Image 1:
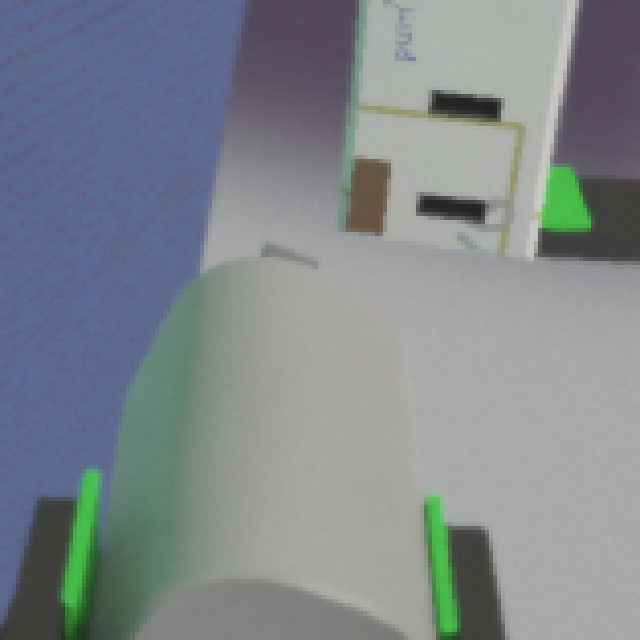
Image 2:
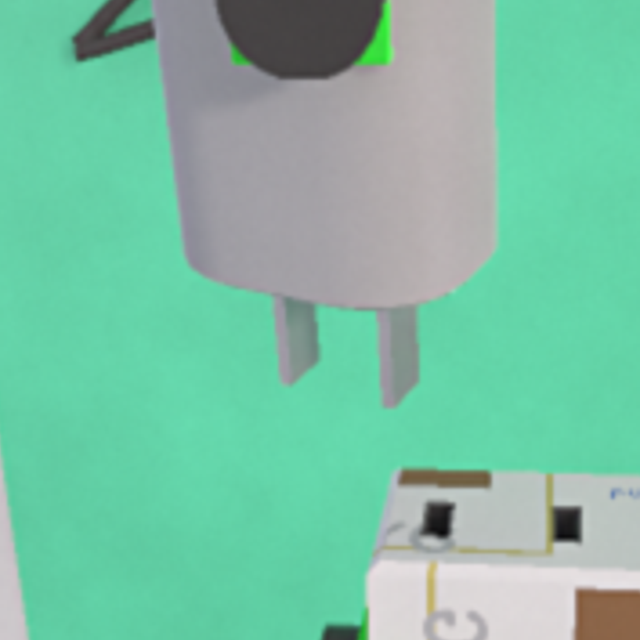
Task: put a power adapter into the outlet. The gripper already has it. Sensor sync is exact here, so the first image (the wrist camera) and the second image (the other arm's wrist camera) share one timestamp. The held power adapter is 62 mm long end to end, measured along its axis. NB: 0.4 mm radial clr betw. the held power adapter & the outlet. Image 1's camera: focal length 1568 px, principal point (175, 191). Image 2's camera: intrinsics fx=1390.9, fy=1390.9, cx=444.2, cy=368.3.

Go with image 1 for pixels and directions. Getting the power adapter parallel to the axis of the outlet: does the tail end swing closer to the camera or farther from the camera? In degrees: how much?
0 degrees

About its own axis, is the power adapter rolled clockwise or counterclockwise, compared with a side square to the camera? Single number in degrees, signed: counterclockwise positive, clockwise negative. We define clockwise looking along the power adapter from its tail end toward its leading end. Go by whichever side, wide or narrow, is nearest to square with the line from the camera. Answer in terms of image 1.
-23

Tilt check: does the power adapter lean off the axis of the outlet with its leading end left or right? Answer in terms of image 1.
Left

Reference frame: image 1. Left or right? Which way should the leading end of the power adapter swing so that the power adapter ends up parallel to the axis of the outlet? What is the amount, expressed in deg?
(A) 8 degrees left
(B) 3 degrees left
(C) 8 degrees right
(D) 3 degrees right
C

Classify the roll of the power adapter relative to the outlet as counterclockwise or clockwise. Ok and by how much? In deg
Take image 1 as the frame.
Clockwise, 21 degrees

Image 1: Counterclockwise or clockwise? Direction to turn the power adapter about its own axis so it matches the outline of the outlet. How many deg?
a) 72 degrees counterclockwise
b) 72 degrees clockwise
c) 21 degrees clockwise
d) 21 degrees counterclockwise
d

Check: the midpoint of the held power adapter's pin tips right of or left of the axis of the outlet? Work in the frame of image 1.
Left

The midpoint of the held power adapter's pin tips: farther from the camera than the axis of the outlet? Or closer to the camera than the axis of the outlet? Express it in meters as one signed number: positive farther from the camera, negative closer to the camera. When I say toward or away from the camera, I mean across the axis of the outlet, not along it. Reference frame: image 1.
+0.0195

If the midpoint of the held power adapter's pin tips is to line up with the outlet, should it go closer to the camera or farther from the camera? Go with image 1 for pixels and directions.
Closer

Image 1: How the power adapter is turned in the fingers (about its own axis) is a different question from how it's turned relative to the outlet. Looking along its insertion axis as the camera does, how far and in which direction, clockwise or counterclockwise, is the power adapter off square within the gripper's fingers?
It's 21° clockwise off square in the fingers.

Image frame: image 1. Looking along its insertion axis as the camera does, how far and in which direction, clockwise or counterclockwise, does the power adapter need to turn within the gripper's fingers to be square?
It needs to turn 21° counterclockwise in the fingers.

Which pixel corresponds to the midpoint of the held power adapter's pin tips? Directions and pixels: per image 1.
(265, 297)

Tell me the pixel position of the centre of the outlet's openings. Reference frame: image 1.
(458, 158)

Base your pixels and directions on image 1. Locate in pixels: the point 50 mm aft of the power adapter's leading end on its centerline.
(254, 619)

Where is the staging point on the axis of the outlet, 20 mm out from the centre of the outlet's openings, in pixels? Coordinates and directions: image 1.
(447, 249)

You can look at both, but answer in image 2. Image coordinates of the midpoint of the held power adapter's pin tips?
(350, 385)

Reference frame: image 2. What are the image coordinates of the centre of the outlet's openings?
(502, 521)

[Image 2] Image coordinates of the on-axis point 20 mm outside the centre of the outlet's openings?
(506, 330)

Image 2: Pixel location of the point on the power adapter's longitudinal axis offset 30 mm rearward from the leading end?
(333, 126)

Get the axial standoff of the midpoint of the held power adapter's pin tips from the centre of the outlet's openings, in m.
0.0061 m

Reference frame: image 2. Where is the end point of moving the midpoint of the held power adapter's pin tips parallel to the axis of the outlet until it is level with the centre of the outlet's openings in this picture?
(351, 436)

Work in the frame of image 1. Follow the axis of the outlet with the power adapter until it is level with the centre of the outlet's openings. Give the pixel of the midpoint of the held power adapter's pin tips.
(274, 269)

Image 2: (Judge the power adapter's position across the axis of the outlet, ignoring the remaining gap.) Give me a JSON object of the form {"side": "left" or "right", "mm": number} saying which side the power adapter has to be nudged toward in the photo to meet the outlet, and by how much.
{"side": "right", "mm": 15.9}

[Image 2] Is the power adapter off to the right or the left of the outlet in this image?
The left

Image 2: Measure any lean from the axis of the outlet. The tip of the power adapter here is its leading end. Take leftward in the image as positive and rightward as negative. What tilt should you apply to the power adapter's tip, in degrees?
2°
